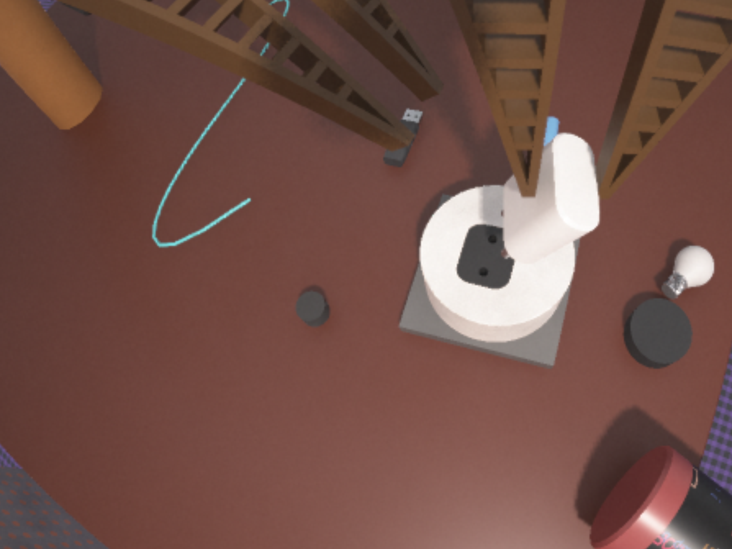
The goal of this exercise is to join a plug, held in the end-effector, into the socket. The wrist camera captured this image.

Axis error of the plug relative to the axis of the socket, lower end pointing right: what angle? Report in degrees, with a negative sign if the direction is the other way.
-24
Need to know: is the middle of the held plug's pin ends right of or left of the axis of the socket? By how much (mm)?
Right, 7 mm
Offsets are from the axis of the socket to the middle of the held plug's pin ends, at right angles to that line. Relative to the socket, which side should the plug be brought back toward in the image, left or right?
Left
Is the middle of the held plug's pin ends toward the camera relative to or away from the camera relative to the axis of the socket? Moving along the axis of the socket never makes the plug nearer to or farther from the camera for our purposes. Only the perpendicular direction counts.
Toward
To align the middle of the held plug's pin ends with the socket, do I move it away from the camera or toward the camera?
Away
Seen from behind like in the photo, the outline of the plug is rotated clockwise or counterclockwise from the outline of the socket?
counterclockwise
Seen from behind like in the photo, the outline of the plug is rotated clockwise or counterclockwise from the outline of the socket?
counterclockwise
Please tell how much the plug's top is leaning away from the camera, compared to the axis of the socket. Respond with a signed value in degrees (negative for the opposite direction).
-1
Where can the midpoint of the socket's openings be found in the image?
[488, 255]
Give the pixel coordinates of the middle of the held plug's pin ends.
[504, 233]
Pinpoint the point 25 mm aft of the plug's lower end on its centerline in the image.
[533, 211]
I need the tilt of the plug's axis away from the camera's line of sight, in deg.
36°
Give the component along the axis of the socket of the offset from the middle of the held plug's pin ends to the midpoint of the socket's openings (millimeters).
36 mm
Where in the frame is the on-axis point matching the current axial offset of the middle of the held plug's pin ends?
[491, 220]
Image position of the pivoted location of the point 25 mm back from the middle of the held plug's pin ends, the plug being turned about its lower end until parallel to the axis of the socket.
[509, 204]
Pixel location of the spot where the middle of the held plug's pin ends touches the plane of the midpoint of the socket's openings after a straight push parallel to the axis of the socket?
[499, 266]
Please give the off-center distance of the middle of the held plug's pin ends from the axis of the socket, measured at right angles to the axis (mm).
9 mm
